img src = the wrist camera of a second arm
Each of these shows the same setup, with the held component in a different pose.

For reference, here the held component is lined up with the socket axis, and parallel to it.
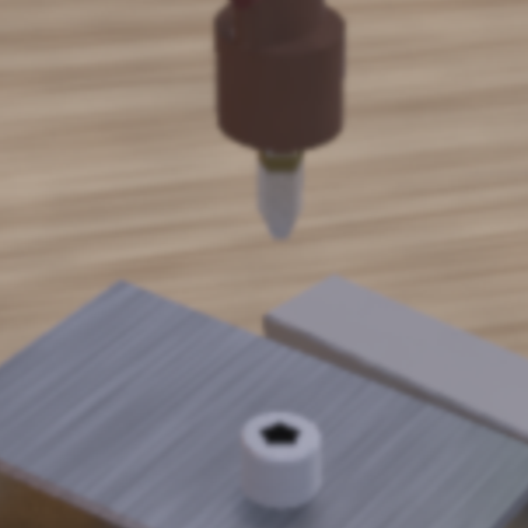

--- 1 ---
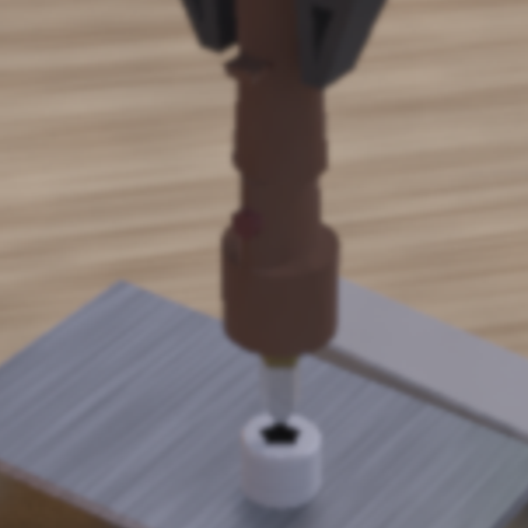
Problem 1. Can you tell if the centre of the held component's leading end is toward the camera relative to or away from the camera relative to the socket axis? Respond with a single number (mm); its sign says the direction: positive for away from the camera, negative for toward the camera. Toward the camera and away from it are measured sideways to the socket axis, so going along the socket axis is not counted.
0
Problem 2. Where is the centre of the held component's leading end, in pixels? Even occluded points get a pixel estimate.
(280, 418)

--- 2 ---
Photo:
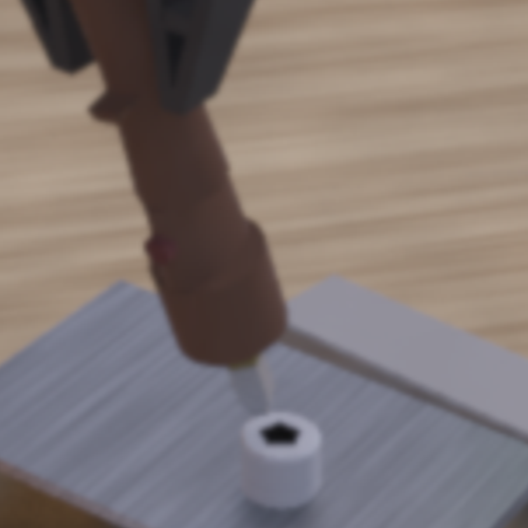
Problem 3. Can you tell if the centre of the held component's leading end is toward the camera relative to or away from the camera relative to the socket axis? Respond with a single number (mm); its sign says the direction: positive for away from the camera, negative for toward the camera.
2
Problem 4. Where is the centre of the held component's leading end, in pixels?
(260, 410)

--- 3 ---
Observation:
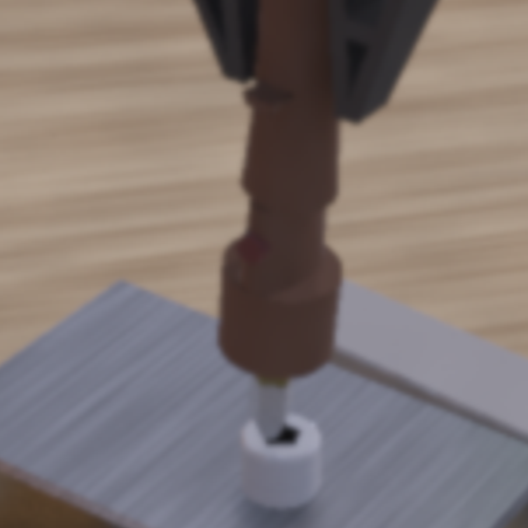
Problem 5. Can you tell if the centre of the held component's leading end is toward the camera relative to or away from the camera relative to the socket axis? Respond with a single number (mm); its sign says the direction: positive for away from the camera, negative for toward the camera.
-3
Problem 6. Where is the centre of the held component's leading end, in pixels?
(267, 432)

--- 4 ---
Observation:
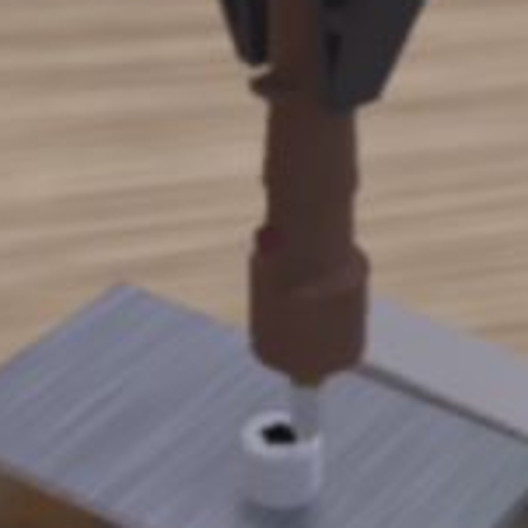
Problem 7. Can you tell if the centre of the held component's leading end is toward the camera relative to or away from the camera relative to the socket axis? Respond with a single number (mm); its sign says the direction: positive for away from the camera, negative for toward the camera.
-3
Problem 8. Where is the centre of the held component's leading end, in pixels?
(306, 437)

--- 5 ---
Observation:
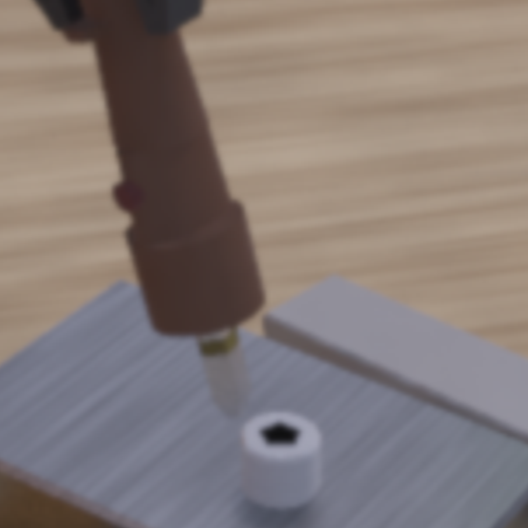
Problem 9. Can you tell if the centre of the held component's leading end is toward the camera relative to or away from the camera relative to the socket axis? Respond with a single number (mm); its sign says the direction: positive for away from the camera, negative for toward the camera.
-4
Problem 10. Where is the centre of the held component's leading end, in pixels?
(235, 413)

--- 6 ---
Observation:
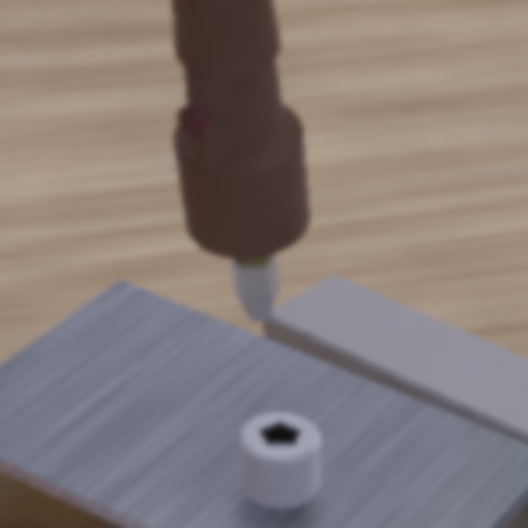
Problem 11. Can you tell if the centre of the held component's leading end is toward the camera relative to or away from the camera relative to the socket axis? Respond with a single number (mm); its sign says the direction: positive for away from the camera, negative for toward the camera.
-3
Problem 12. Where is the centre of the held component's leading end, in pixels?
(259, 316)

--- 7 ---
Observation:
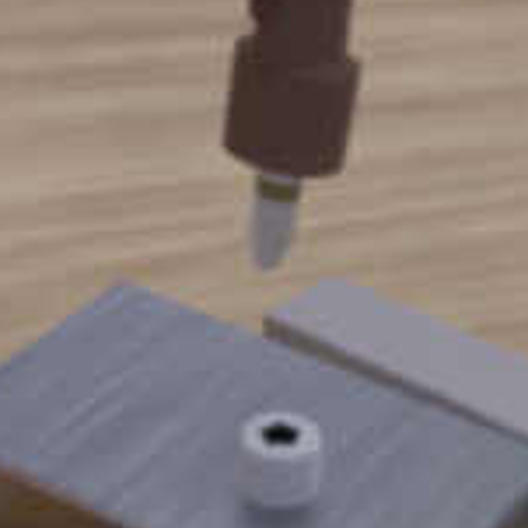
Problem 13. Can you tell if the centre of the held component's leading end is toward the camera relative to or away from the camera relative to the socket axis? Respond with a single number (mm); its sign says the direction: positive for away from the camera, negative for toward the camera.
1
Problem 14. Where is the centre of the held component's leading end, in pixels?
(265, 266)
